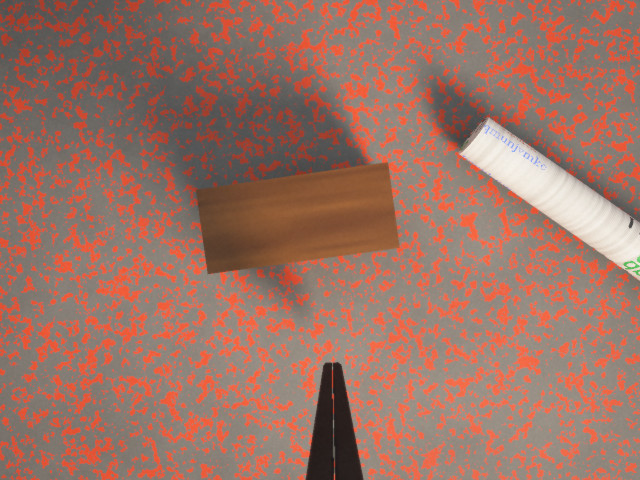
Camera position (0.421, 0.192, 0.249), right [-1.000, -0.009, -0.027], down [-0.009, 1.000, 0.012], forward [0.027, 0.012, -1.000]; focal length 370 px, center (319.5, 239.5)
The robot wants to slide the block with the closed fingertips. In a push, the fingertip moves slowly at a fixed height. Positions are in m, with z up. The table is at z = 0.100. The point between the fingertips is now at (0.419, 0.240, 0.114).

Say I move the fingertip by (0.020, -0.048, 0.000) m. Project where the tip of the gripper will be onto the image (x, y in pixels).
(278, 234)

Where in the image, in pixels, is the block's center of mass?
(300, 220)

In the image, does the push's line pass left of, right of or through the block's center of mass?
Left of it

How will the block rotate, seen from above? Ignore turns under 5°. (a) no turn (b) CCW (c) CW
c

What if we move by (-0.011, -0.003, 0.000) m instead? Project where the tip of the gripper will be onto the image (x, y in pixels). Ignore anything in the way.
(362, 359)
